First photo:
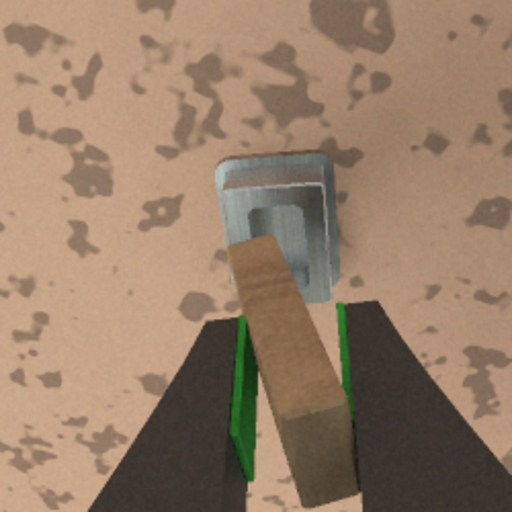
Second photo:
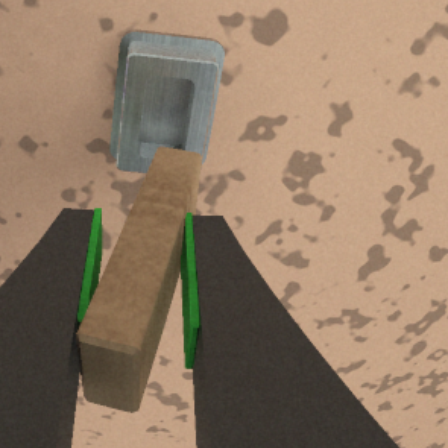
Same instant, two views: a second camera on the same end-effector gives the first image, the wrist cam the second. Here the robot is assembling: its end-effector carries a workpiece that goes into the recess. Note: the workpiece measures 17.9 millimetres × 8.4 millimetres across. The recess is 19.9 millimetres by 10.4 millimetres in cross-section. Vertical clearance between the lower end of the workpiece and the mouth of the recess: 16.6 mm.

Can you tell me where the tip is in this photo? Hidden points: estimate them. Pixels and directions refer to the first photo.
(259, 282)

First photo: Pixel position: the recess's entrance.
(279, 249)

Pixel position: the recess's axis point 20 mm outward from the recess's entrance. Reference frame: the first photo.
(278, 317)

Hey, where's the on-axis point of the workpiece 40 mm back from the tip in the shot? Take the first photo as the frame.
(316, 436)

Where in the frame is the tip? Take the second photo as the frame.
(177, 185)

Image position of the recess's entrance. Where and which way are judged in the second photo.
(165, 119)

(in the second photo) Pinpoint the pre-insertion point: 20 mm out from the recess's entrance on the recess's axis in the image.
(166, 170)

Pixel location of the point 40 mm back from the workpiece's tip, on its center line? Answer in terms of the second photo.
(117, 354)

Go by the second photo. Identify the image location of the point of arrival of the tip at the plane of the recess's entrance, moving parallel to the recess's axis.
(175, 142)

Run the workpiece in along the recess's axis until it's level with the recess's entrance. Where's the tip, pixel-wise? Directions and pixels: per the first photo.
(262, 228)

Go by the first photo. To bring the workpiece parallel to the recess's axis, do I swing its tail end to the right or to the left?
Left

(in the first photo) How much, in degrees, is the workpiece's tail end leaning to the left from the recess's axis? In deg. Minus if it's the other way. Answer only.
-12

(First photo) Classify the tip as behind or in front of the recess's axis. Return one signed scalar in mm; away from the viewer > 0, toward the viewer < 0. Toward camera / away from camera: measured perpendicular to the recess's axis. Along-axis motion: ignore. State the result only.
-4.8

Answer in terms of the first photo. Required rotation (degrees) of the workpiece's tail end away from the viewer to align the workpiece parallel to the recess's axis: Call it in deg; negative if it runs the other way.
8

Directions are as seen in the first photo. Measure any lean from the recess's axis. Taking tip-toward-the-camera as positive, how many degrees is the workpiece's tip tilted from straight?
-8 degrees

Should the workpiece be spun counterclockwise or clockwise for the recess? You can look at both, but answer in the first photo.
Clockwise

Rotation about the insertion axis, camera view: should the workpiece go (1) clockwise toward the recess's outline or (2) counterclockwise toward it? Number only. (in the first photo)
1

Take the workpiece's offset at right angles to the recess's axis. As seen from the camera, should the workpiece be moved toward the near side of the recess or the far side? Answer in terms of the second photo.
near

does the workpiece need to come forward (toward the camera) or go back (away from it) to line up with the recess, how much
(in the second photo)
forward, 5.7 mm

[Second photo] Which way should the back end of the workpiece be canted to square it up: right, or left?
It should be canted right.

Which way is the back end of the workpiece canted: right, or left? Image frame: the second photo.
It's canted left.
